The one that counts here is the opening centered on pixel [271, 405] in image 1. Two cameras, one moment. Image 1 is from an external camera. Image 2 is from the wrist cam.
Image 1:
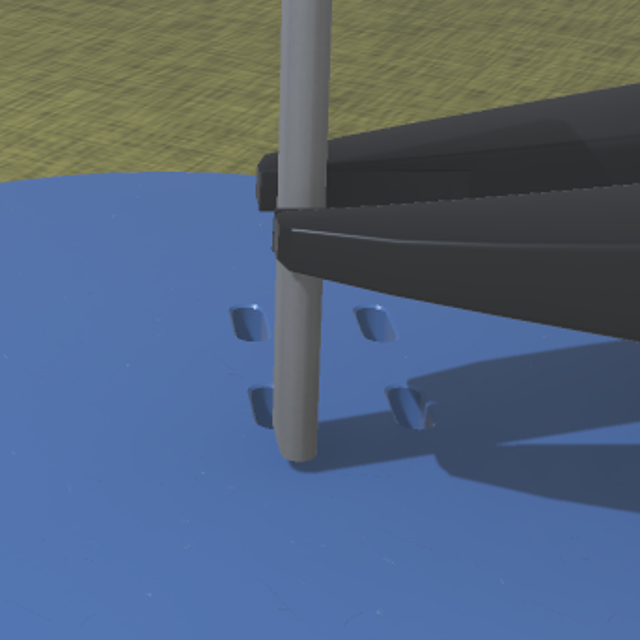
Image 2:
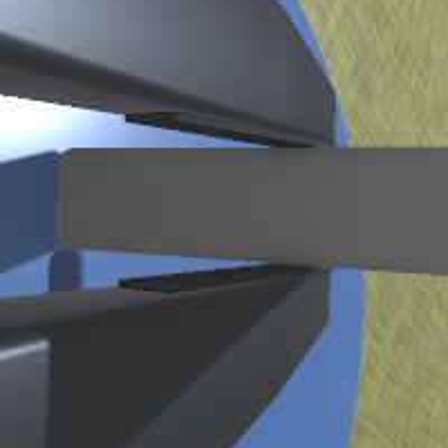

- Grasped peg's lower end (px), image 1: (294, 437)
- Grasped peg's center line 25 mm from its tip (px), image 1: (299, 265)
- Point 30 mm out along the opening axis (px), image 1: (284, 206)
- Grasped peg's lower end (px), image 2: (71, 198)
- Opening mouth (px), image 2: (65, 297)
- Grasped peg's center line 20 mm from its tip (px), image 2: (201, 203)
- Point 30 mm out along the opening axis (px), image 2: (258, 319)
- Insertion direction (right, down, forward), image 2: [-0.90, -0.02, 0.43]
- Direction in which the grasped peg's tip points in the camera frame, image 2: [-0.92, -0.03, 0.40]
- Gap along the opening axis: 1.9 mm
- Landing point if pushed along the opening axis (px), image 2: (60, 198)
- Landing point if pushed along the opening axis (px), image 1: (293, 450)
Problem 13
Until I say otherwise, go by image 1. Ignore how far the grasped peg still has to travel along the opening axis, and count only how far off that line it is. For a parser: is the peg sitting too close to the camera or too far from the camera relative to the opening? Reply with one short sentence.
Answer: It is too close to the camera.
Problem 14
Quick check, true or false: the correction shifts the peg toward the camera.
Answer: False
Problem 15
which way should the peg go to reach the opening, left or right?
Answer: left
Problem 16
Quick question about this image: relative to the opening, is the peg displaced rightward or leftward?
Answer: It's displaced rightward.
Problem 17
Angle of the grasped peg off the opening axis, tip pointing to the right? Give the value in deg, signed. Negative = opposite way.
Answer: 2
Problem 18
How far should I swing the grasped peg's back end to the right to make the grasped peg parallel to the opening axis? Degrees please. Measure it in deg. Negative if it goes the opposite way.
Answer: 2
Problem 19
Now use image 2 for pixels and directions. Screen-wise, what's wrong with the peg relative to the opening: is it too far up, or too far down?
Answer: It's too far up on the screen.
